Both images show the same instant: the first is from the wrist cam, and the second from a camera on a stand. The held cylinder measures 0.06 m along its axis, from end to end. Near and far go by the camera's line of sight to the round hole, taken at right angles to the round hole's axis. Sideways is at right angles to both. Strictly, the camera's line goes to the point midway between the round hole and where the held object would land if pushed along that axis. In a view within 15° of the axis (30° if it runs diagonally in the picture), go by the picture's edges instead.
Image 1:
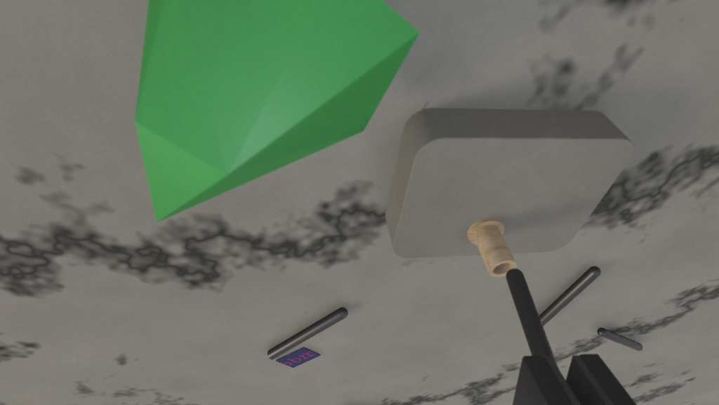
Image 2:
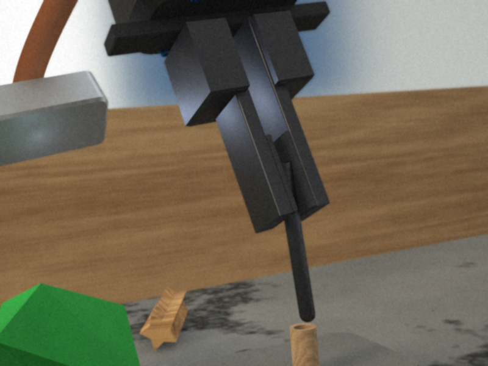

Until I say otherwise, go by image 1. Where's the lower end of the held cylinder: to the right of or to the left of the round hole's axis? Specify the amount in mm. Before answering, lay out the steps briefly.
Tip at (512, 270), round hole at (502, 269)
Gap along the axis ≈ 1.2 mm
Pushed straight in, it lands at (511, 267)
Its miss has a component of 8.2 px to the right
Scale that way ≈ 2.94 px/mm
Offset = 8.2 / 2.94 = 2.8 mm
So: 2.8 mm right
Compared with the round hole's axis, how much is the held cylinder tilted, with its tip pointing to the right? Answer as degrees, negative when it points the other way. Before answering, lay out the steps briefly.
Tip at (512, 270)
20 mm back along its center line: (531, 322)
If it were straight, that would be at (537, 322)
The difference has a component of 6.0 px to the left
At about 3.29 px/mm, that's 6.0 / 3.29 = 1.8 mm
Its rear end leans asin(1.8 / 20) = 5° that way, so its tip points to the right
So: 5
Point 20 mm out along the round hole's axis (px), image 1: (526, 320)
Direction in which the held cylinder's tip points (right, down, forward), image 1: [-0.03, -0.72, 0.70]
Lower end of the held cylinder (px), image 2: (308, 321)
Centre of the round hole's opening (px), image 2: (303, 326)
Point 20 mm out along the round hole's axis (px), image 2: (298, 272)
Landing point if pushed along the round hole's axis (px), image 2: (308, 324)
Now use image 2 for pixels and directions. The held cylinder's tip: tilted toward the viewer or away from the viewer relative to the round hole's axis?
Away
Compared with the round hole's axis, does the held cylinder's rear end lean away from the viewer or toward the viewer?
Toward
